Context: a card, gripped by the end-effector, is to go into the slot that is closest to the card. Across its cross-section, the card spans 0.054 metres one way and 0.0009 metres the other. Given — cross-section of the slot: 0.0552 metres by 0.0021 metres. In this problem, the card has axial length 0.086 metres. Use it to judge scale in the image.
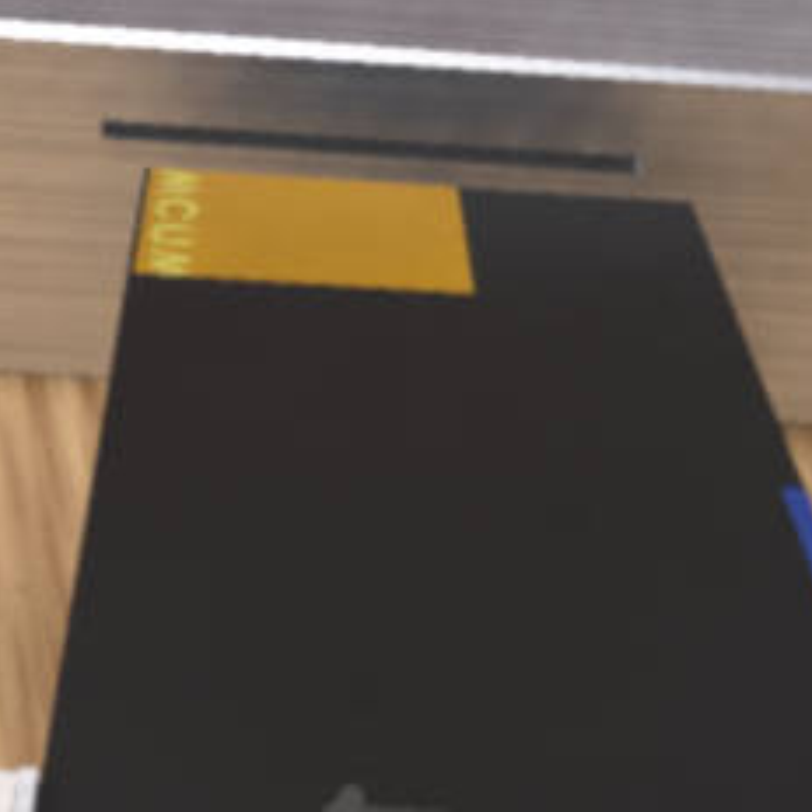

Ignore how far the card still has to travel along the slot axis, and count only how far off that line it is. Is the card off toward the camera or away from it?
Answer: away
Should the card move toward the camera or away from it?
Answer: toward
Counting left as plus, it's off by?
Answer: -4 mm
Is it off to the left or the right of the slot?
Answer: right
